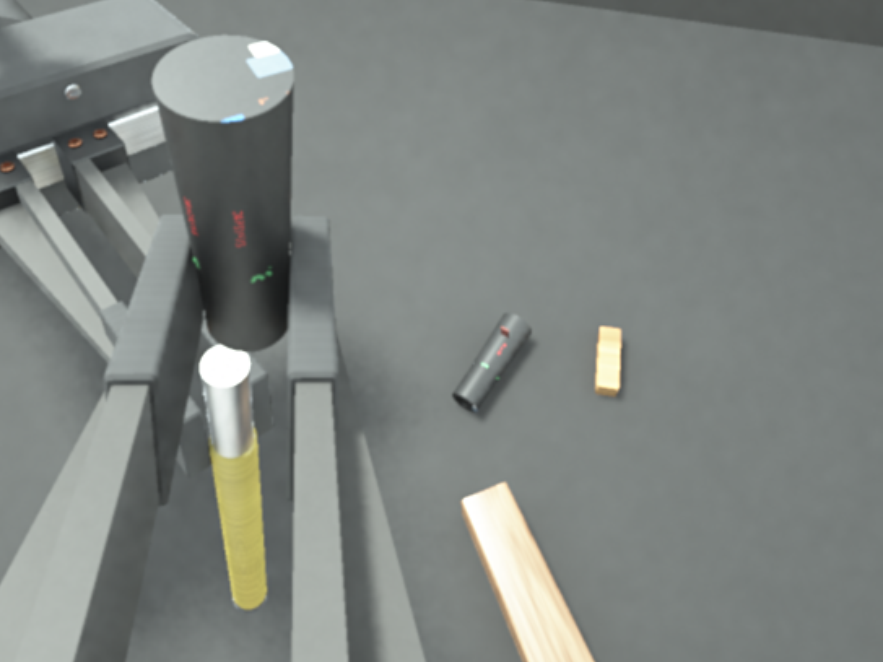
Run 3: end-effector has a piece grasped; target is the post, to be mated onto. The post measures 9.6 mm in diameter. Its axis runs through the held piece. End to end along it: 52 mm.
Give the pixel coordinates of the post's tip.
(224, 365)
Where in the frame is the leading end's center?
(249, 317)
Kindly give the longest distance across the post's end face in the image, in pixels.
49 px
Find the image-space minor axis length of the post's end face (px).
41 px
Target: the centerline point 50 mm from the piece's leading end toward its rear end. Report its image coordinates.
(225, 90)
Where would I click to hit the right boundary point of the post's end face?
(249, 362)
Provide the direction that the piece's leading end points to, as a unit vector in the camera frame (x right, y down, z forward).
[-0.06, 0.69, 0.72]
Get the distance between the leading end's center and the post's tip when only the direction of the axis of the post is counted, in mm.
23.9 mm
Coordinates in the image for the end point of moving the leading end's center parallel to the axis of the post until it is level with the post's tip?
(253, 388)
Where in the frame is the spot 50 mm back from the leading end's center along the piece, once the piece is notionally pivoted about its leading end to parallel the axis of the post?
(235, 90)
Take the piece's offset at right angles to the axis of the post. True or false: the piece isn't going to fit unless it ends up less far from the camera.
False
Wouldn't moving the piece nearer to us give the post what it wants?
No
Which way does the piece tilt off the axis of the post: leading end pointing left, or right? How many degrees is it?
Right, 1°
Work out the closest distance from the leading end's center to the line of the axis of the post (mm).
7.9 mm
